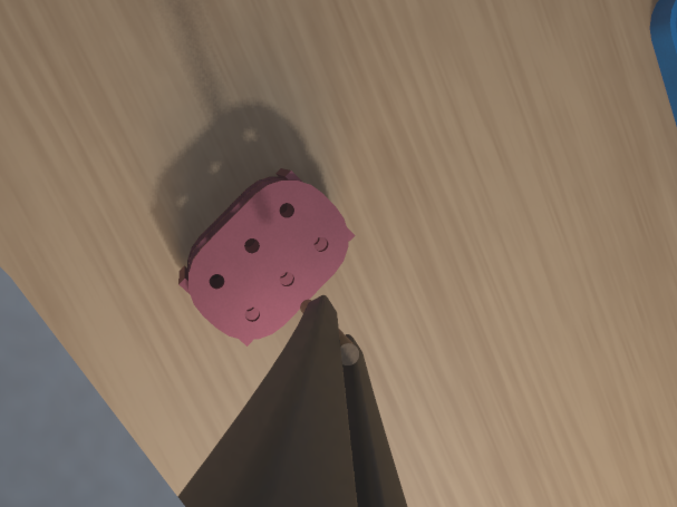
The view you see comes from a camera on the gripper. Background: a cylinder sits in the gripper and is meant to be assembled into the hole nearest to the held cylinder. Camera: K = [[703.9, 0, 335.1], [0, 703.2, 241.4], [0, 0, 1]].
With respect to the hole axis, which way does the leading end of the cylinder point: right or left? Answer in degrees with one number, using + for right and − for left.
2
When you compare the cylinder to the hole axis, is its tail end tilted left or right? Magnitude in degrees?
left, 2°
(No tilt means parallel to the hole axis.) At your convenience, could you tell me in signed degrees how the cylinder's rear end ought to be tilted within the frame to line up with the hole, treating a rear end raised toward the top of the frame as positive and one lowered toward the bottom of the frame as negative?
-4°
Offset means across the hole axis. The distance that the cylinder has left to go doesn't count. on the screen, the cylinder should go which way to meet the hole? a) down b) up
b
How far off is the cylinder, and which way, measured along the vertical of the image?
3.2 mm toward the bottom
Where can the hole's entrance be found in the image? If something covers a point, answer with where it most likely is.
(286, 279)
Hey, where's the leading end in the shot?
(307, 307)
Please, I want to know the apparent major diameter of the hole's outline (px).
15 px
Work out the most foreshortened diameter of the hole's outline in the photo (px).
14 px
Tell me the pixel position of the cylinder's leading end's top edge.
(307, 299)
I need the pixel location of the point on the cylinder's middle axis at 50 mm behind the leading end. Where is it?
(335, 340)
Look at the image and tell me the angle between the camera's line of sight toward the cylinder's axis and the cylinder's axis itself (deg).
12°
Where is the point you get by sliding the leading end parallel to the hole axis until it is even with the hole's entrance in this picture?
(292, 288)
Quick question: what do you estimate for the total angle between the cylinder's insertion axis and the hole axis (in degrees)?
5°
